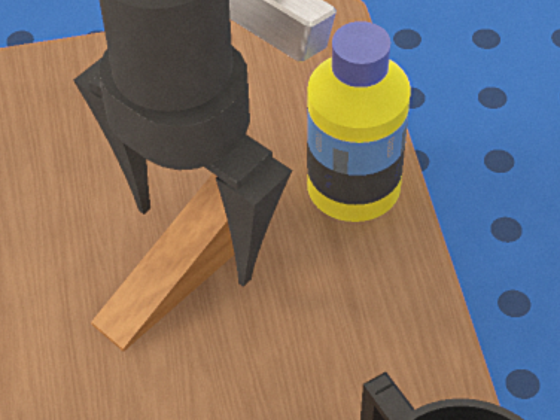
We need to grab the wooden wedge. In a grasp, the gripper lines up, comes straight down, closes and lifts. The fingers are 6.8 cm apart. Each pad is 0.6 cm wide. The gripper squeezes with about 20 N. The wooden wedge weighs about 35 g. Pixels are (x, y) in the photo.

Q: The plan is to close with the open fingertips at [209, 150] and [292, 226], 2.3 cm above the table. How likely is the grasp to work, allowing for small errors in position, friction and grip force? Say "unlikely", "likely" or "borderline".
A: borderline
